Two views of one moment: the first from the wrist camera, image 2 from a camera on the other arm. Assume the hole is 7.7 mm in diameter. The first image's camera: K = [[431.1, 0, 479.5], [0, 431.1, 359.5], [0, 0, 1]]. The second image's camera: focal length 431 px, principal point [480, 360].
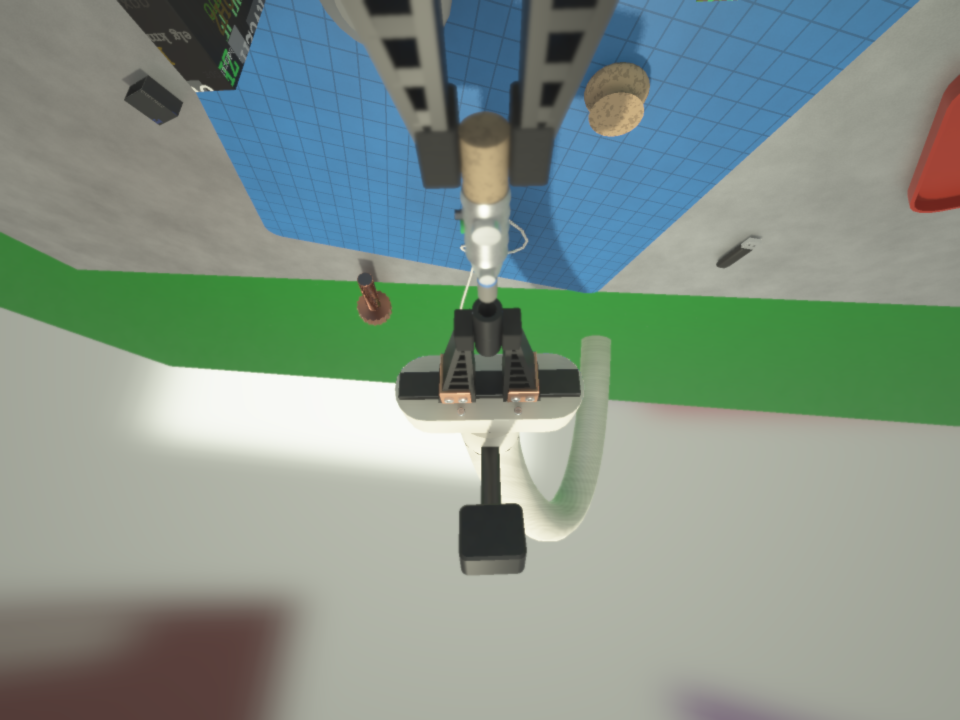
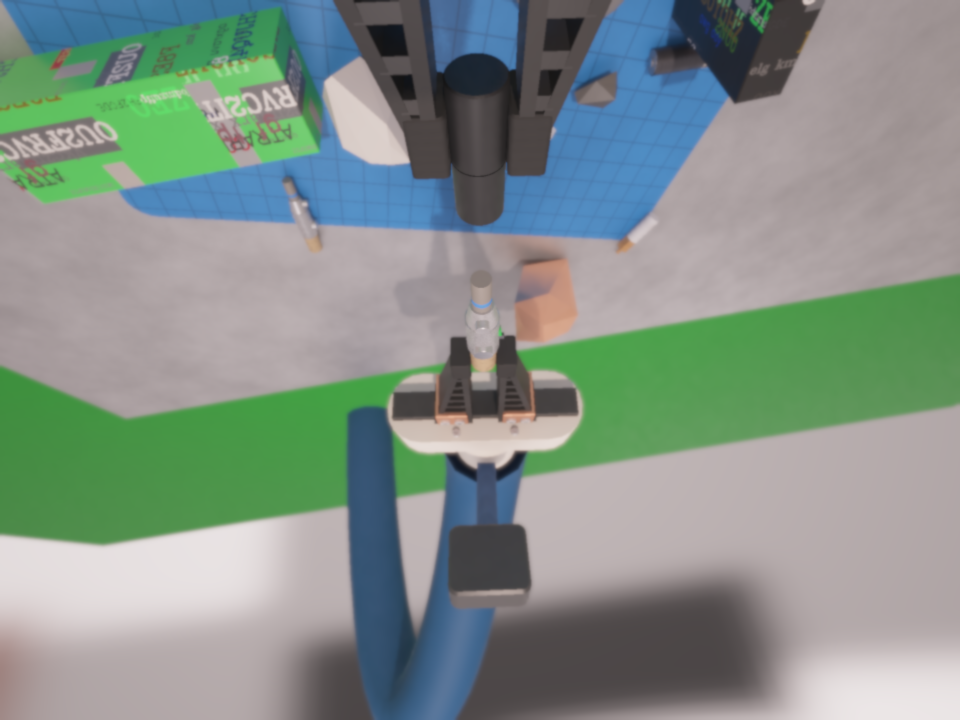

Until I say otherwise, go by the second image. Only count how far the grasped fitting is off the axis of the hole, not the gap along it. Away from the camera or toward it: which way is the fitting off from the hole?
toward
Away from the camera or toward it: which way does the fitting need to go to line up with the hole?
away
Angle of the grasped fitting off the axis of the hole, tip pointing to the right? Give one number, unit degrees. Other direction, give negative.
0
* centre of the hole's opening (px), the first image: [487, 308]
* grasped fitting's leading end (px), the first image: [487, 294]
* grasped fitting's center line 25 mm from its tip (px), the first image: [486, 249]
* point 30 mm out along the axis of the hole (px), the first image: [486, 264]
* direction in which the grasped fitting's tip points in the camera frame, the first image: [0.03, 0.40, 0.92]
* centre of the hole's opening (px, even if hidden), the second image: [479, 206]
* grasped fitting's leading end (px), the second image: [481, 279]
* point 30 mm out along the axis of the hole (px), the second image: [481, 272]
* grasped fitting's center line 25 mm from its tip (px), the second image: [482, 317]
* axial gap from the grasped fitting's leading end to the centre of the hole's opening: 22.6 mm
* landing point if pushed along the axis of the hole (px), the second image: [479, 229]
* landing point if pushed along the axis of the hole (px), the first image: [488, 325]
